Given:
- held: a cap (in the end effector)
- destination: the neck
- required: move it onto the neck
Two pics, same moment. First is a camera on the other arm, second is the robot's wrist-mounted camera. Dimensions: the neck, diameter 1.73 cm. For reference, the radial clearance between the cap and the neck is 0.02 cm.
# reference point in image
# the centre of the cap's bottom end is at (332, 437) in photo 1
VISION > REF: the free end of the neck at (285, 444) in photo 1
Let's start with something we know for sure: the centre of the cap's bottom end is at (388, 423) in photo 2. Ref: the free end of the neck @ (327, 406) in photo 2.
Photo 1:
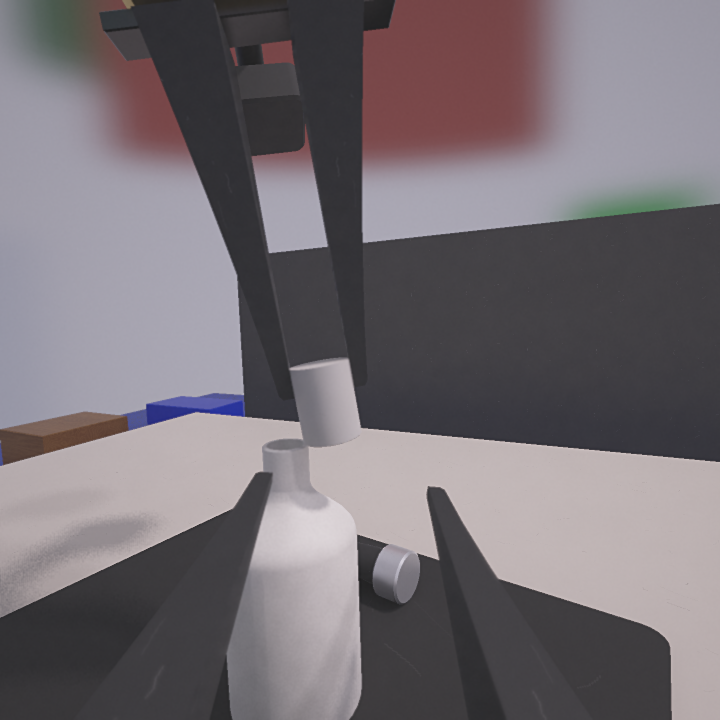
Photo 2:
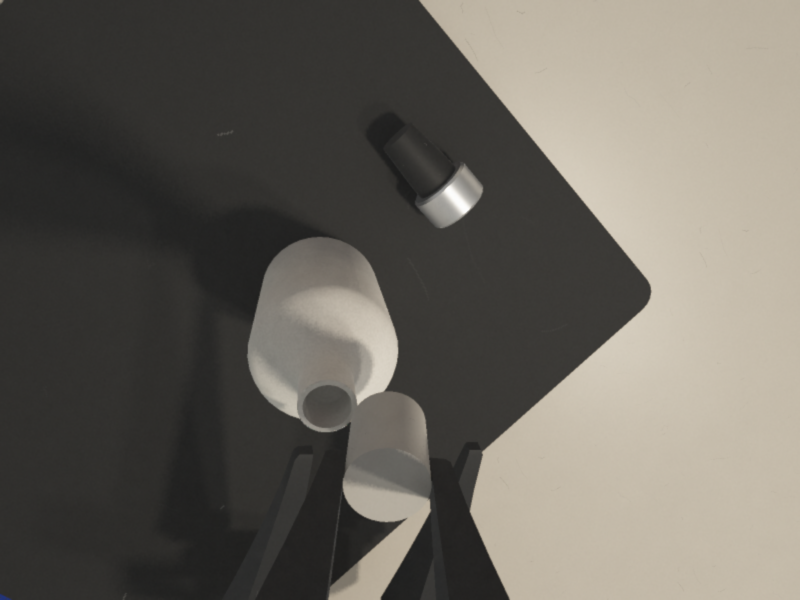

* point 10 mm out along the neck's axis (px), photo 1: (284, 418)
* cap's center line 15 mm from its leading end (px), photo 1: (325, 398)
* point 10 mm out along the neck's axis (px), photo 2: (328, 426)
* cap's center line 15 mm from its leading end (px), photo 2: (387, 454)
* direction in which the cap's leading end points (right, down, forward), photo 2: [-0.01, -0.34, 0.94]
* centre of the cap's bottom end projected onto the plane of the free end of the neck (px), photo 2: (387, 418)
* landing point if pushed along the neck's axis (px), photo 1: (333, 444)
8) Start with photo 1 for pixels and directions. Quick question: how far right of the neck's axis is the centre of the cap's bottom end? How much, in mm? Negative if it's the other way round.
+17.6
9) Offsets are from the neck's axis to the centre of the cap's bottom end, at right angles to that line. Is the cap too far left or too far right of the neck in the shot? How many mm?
Right, 17.6 mm
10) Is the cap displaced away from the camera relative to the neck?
No
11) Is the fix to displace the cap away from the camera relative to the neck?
Yes
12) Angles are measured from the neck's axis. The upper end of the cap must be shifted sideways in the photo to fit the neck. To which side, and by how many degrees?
Right, 8.1°
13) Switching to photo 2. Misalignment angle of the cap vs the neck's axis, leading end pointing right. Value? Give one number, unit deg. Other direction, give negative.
+7.9
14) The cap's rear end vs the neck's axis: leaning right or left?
left
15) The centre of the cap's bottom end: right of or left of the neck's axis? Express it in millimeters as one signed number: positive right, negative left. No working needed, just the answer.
+16.6
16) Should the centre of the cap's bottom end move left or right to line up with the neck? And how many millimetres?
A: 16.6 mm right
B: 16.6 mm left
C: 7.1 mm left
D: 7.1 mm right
B
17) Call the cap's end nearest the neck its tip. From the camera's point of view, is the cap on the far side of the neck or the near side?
The far side
